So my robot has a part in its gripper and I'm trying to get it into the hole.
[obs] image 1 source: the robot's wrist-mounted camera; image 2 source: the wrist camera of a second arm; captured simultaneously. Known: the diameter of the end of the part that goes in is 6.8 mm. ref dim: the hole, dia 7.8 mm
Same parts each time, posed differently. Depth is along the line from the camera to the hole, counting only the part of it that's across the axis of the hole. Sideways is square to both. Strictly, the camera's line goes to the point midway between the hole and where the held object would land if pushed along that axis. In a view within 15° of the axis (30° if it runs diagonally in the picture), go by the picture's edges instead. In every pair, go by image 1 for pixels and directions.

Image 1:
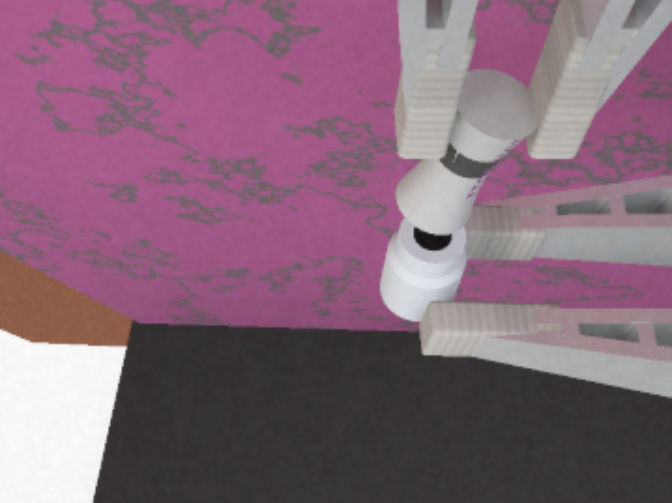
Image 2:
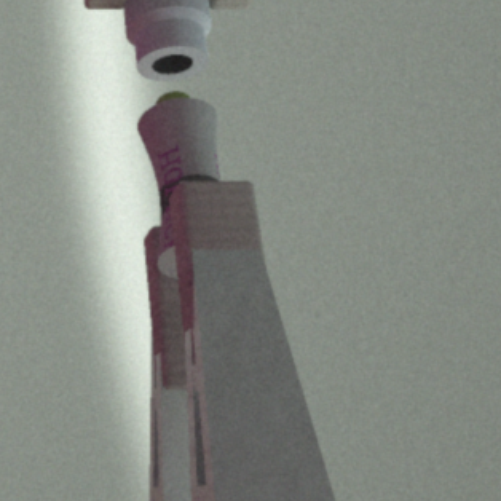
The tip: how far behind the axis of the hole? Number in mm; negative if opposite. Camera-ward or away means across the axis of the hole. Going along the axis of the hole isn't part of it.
-1
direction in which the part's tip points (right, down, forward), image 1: [-0.21, 0.48, 0.85]

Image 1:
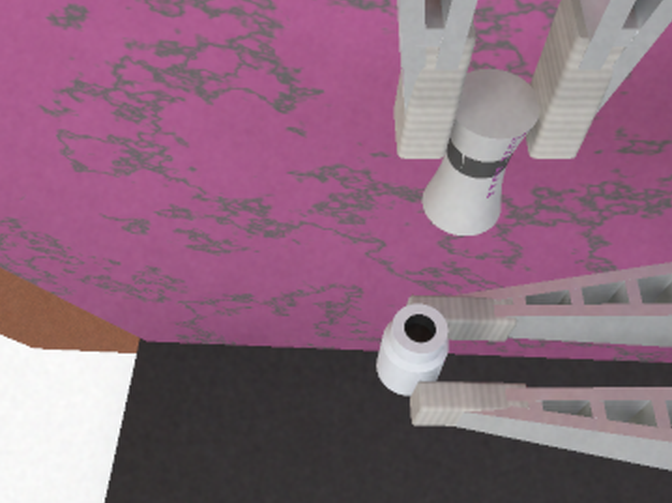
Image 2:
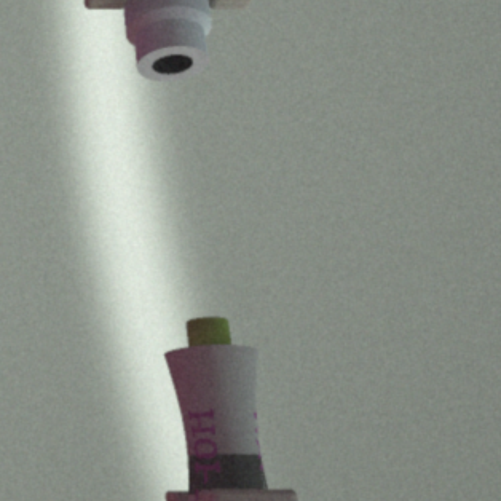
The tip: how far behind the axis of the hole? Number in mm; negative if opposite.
0
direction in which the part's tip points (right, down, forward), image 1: [0.00, 0.49, 0.87]

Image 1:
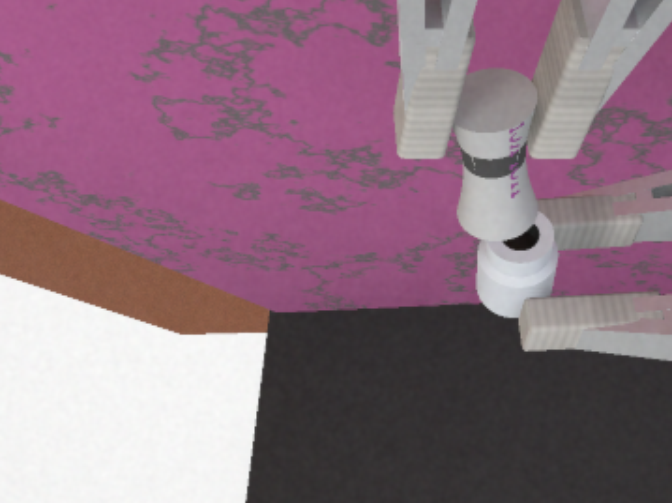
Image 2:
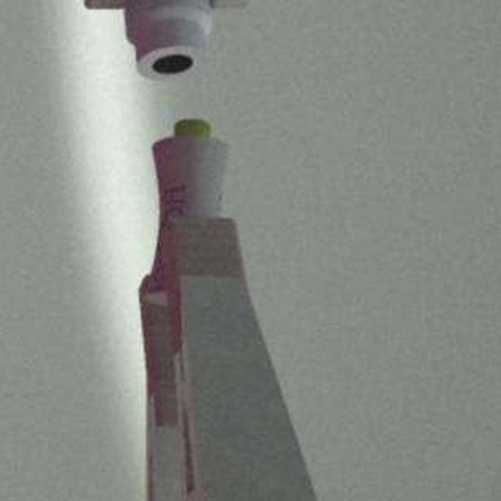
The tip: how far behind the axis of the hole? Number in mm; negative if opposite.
-5
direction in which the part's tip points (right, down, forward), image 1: [0.24, 0.57, 0.79]

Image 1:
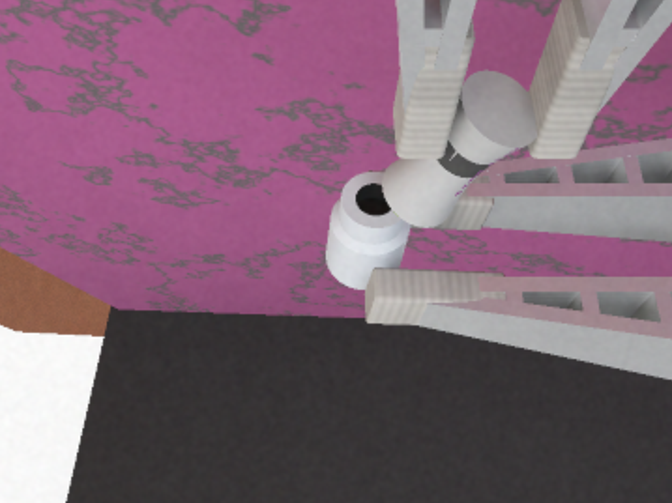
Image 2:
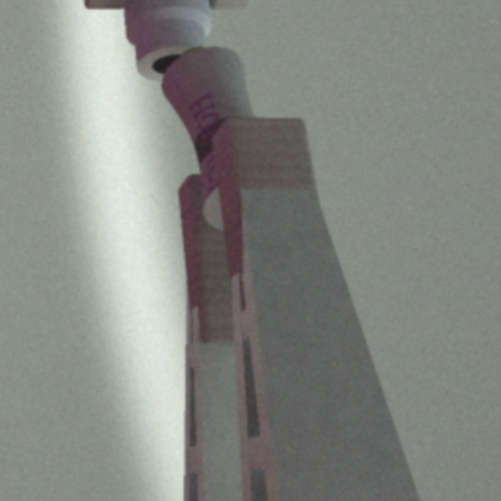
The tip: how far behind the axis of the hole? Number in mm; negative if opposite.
-1
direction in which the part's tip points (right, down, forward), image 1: [-0.34, 0.40, 0.85]
